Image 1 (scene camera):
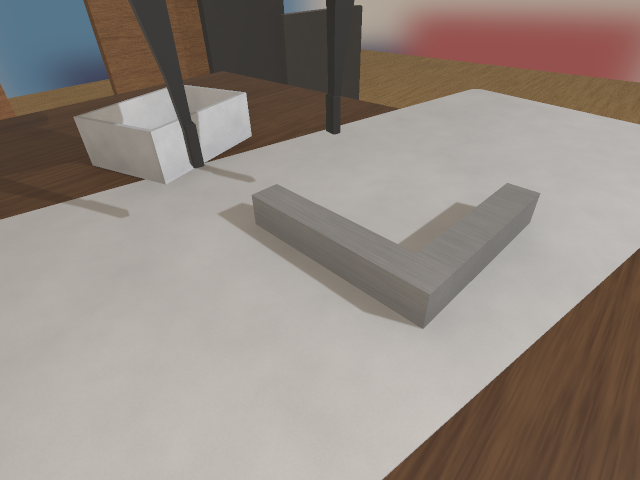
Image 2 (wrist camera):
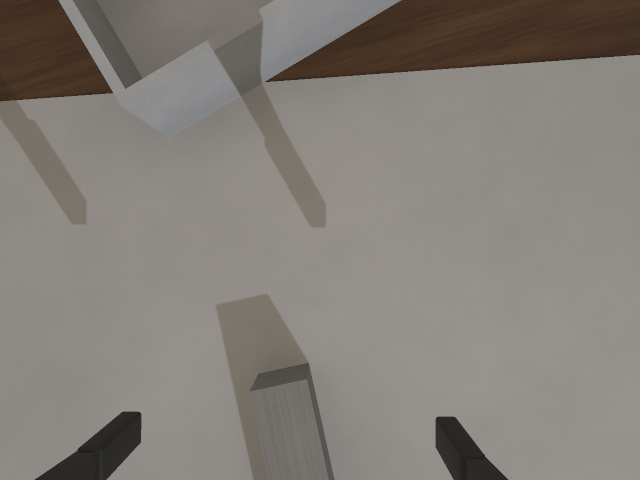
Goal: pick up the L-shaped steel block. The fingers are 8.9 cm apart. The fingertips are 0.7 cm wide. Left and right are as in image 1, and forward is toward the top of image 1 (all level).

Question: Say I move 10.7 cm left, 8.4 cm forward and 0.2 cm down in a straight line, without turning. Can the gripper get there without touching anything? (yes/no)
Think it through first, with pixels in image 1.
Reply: Path of the gripper's tip: [270, 147] to [153, 112]
Height above the table: 5.4 cm to 5.2 cm
Nothing is in the way.
Answer: yes
